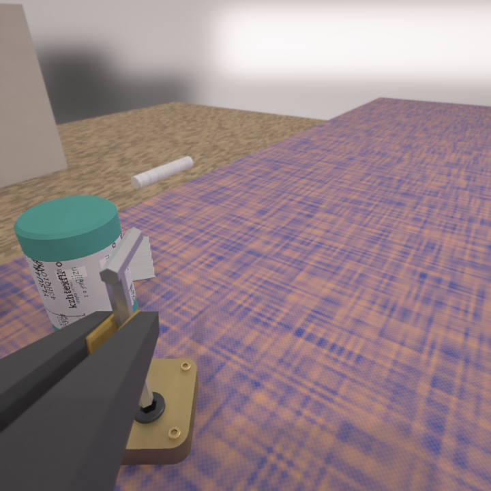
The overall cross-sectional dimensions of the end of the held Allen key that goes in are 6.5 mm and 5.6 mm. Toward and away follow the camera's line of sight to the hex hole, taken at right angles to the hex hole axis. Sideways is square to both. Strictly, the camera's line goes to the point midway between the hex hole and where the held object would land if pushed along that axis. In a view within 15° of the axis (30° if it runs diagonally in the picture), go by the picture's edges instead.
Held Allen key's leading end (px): x=145, y=401
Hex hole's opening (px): x=148, y=405
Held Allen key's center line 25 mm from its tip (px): x=135, y=360
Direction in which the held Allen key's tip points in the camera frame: [0.01, 0.85, 0.52]
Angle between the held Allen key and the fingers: 69°
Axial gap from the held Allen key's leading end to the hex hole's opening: 4.3 mm
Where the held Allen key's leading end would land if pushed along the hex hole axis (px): x=147, y=407

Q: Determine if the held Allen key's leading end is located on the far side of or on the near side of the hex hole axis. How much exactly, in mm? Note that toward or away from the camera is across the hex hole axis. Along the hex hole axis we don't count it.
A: 1.0 mm to the near side

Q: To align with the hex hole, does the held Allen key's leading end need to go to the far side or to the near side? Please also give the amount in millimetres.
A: 1.0 mm to the far side

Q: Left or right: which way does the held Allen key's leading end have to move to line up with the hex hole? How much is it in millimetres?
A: 0.5 mm right
